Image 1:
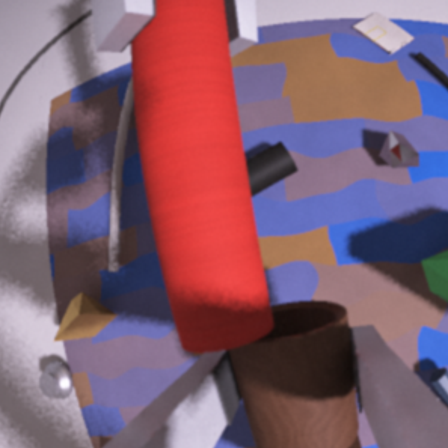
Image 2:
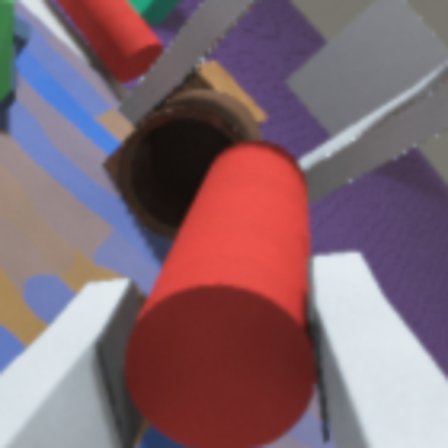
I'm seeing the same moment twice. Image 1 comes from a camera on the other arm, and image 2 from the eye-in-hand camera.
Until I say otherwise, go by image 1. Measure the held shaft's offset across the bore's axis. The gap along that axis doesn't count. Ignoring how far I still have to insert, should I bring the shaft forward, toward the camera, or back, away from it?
I should bring it back.
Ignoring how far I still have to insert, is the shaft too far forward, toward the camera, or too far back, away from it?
It's too far forward.
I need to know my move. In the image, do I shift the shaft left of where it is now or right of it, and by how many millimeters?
Right of it, 21 mm
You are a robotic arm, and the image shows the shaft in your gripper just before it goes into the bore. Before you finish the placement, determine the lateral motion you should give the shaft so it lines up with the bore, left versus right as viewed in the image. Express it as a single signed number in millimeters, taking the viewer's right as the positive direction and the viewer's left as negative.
+21 mm
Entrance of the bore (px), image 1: (285, 317)
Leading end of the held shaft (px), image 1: (227, 333)
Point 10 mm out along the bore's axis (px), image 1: (280, 291)
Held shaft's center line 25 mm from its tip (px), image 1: (210, 259)
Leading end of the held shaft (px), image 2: (256, 188)
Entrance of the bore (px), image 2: (185, 176)
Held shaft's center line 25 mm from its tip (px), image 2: (252, 210)
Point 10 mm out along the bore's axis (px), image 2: (181, 183)
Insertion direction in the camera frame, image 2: [0.05, -0.42, 0.90]
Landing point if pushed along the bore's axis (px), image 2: (256, 187)
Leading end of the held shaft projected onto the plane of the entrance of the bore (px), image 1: (228, 338)
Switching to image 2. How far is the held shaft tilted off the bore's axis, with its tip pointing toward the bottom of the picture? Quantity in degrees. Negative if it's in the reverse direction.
0.0
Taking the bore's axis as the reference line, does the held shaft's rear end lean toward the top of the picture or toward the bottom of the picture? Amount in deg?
0.0°
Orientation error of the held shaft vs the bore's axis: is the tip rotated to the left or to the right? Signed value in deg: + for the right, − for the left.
0.0
